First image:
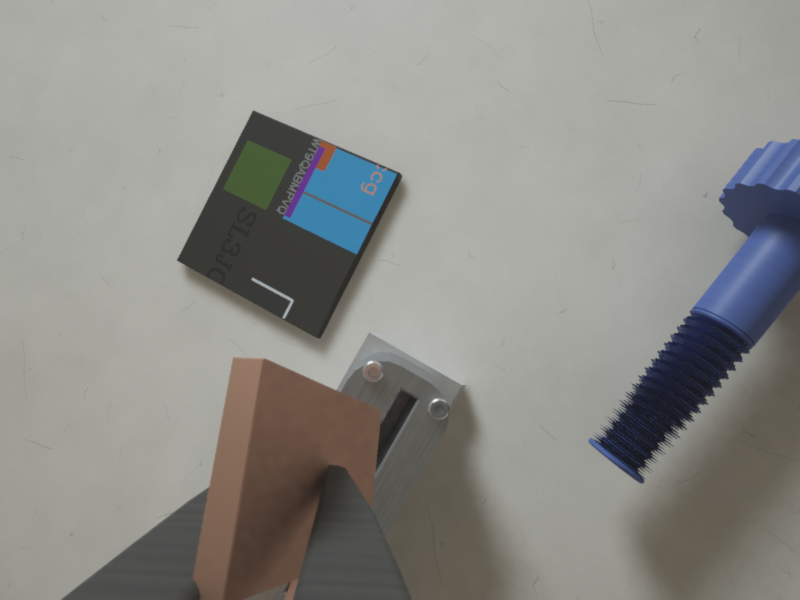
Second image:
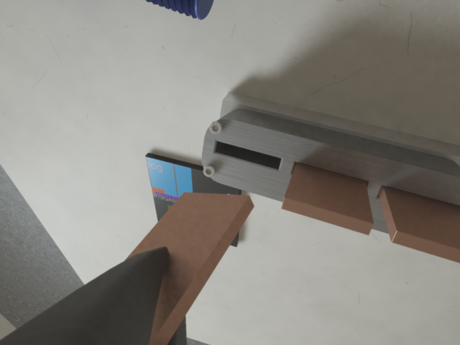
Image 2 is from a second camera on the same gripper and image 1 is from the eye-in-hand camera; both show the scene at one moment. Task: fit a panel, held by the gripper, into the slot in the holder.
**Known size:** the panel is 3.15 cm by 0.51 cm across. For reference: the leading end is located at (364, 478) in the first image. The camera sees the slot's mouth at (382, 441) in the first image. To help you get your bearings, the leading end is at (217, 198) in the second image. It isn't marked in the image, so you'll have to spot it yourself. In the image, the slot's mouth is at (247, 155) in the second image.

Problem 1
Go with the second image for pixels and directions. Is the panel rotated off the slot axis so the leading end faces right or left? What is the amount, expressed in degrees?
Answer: Right, 12 degrees
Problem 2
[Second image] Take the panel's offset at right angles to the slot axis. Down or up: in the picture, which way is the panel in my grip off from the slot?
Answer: down
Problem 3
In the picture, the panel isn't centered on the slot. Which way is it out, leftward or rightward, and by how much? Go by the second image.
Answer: Leftward, 0.9 mm
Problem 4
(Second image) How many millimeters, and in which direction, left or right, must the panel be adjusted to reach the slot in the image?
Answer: 0.9 mm, right
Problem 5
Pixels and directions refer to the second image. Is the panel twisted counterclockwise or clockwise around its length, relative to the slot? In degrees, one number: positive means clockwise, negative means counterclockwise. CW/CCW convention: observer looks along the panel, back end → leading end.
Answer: -27
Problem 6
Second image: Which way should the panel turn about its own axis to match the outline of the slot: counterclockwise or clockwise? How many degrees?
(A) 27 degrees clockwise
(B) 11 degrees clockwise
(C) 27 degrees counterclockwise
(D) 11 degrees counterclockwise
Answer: A
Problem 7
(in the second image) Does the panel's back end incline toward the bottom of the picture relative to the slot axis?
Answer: Yes
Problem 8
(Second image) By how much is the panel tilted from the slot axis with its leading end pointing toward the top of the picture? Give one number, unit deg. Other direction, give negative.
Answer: 20
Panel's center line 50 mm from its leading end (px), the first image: (263, 474)
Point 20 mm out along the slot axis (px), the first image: (380, 460)
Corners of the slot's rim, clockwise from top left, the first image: (400, 390), (417, 399), (365, 491), (348, 482)
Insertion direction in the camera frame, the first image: [0.00, -0.01, 1.00]
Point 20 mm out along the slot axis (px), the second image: (235, 170)
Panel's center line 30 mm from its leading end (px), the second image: (168, 261)
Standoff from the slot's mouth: 40.6 mm
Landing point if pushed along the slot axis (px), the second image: (245, 162)
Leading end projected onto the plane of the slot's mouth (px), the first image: (373, 434)
